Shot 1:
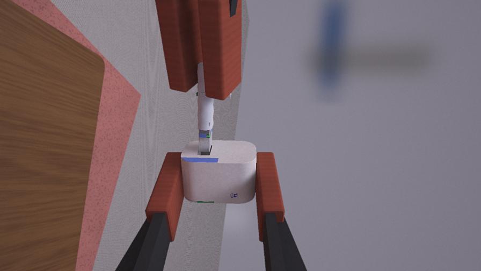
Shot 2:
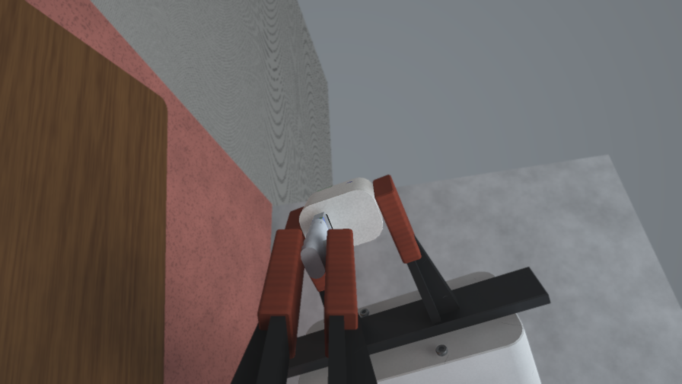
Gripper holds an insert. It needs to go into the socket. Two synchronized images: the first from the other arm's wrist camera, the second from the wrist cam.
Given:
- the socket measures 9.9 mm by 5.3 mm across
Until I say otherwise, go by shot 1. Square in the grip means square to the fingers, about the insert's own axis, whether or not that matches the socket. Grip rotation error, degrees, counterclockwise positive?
+21°

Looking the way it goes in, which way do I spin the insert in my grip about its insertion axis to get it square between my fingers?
Clockwise

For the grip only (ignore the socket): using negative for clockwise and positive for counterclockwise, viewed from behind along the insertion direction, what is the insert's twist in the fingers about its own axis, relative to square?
21°

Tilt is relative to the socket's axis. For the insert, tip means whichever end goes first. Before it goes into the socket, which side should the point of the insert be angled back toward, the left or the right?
It should be angled back toward the right.

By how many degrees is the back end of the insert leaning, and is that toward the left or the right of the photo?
2°, toward the right.

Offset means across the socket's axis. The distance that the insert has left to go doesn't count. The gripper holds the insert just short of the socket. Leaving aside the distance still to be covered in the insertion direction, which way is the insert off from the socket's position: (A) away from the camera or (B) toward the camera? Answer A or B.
A

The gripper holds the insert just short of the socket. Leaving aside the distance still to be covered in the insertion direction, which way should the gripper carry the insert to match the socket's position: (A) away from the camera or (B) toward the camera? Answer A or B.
B
